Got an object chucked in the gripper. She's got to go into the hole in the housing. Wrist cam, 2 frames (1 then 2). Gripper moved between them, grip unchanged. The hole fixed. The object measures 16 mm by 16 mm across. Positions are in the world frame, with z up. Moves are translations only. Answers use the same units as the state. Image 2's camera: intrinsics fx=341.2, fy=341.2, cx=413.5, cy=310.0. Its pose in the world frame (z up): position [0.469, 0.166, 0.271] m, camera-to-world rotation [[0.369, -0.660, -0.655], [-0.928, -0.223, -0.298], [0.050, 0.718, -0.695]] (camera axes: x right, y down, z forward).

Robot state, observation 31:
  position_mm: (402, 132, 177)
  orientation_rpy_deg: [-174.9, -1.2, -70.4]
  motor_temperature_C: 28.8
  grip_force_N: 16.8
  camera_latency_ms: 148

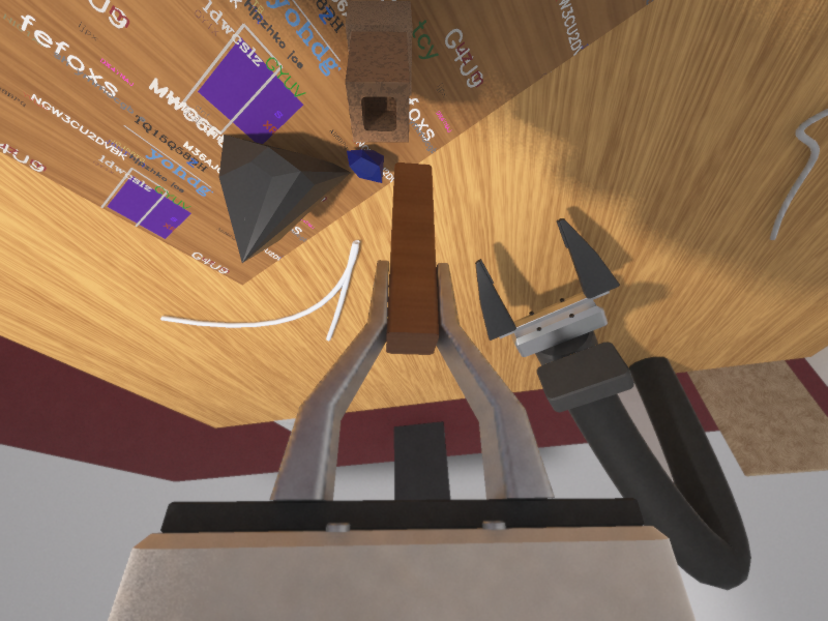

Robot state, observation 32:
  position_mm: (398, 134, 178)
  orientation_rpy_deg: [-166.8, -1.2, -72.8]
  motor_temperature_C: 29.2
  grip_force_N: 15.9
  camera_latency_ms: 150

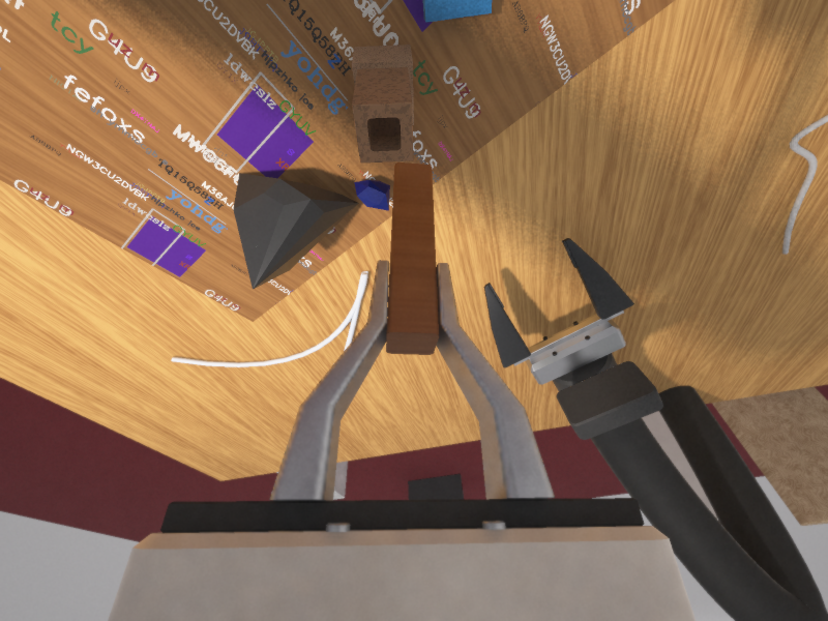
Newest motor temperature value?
29.2 C
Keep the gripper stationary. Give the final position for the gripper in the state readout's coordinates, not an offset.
(398, 134, 178)
